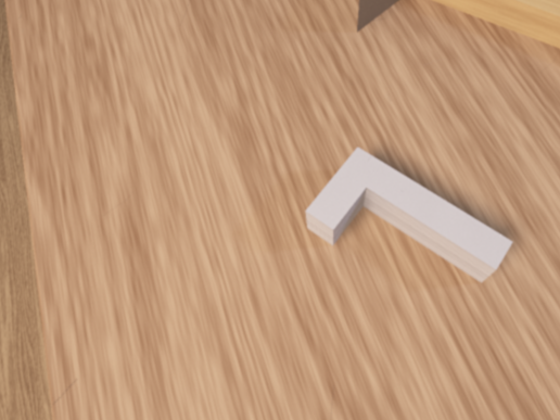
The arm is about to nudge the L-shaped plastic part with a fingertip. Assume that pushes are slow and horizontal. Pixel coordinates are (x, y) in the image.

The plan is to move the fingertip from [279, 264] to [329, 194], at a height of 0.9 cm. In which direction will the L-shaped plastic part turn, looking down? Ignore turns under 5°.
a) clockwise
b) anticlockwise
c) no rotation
a
